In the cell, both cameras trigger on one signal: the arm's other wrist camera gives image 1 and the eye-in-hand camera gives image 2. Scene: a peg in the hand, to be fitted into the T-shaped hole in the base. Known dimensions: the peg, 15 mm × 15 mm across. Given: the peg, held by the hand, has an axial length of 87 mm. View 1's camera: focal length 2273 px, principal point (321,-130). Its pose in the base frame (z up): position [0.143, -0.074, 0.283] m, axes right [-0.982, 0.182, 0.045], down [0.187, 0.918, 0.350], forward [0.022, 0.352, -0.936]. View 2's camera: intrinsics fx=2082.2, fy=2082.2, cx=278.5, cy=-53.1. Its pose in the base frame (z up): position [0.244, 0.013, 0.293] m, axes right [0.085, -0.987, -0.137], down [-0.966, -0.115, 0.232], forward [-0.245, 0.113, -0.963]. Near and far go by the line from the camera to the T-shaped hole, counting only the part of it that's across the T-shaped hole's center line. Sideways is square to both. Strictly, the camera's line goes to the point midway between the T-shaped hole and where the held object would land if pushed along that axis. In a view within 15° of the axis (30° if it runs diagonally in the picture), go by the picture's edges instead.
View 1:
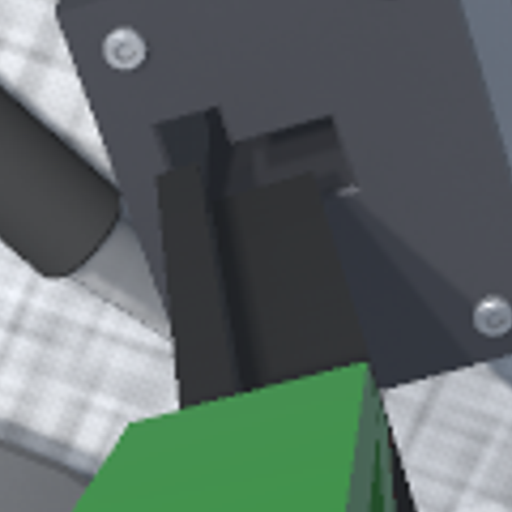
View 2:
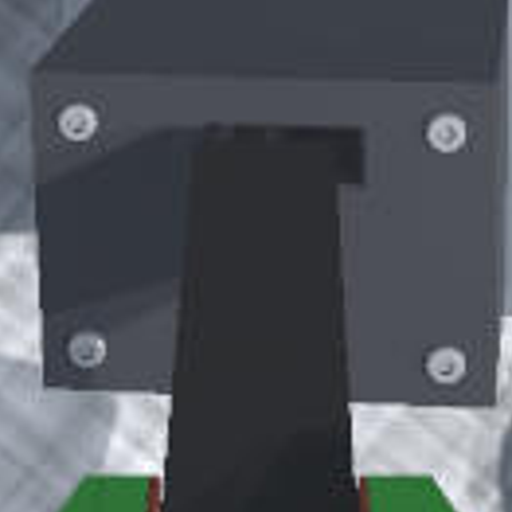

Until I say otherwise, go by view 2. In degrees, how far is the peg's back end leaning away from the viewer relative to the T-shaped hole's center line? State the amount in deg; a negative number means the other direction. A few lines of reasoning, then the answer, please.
Leading end at (264,201)
50 mm back along its center line: (260,459)
If it were straight, that would be at (180,405)
The difference has a component of 23.9 px away from the viewer
At about 10.54 px/mm, that's 23.9 / 10.54 = 2.3 mm
Its back end leans asin(2.3 / 50) = 3° that way, so its leading end points toward the viewer
Answer: 3

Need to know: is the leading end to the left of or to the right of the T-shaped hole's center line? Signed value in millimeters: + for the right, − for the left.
-2.0

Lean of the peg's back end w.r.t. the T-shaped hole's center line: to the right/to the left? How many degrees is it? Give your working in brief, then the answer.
Leading end at (264,201)
50 mm back along its center line: (260,459)
If it were straight, that would be at (180,405)
The difference has a component of 94.8 px to the right
At about 11.68 px/mm, that's 94.8 / 11.68 = 8.1 mm
Its back end leans asin(8.1 / 50) = 9° that way, so its leading end points to the left
Answer: right, 9°

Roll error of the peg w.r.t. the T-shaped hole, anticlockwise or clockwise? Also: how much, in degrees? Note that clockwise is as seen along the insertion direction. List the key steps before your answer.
Across its leading end, its midline runs from (202,201) to (326,201)
Matched to the T-shaped hole, that would run from (202,202) to (326,199)
So it's rolled about 1° clockwise
Answer: clockwise, 1°

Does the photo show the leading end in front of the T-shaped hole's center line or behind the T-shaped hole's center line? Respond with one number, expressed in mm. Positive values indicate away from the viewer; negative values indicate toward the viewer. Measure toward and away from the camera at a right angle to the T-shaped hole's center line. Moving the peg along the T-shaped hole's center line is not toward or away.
-1.4
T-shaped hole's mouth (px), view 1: (262,176)
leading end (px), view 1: (248,218)
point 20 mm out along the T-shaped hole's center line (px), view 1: (267,277)
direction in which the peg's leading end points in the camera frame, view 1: [-0.10, -0.20, 0.98]
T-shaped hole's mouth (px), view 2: (283,201)
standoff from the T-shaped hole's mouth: 5.4 mm
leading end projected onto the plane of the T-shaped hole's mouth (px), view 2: (271,184)
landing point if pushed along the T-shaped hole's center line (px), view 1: (247,192)

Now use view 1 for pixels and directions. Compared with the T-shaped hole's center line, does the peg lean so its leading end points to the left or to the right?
left

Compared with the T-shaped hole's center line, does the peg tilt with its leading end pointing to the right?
no
